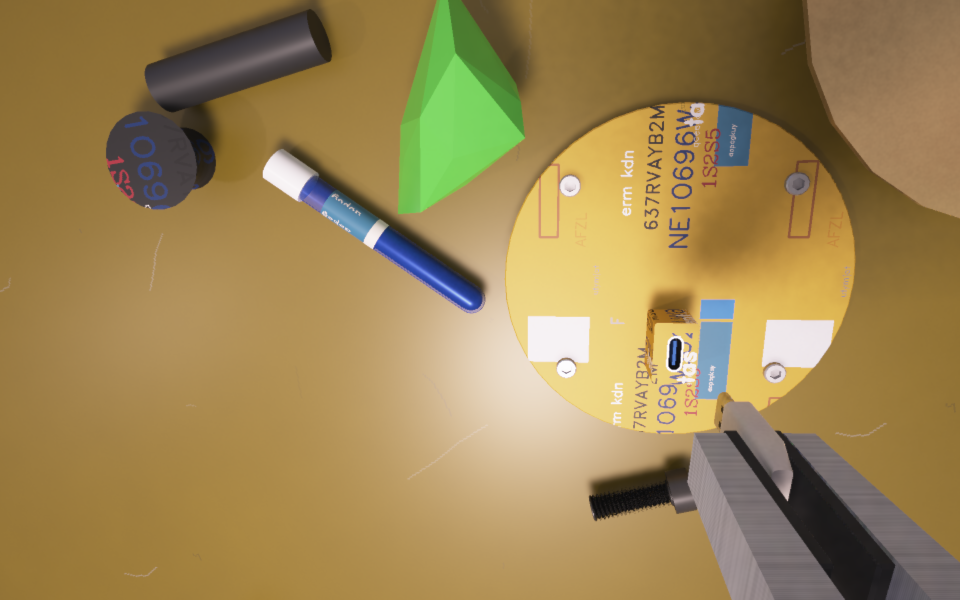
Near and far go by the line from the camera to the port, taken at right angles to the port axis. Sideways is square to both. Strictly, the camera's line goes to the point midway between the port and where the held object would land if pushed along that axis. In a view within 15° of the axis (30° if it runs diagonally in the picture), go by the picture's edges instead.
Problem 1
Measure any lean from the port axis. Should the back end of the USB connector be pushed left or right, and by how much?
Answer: Left, 3°

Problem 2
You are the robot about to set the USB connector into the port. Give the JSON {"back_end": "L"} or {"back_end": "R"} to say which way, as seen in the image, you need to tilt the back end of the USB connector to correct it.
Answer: {"back_end": "L"}

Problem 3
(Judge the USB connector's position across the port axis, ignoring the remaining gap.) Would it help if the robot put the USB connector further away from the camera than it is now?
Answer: No

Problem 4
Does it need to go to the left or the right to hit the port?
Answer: left

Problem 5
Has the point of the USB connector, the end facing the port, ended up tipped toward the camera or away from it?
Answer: Toward the camera

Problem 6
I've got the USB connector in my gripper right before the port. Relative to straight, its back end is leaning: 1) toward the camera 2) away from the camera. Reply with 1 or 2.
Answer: 2

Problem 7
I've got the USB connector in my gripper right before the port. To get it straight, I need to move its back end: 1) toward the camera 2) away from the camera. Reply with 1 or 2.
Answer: 1
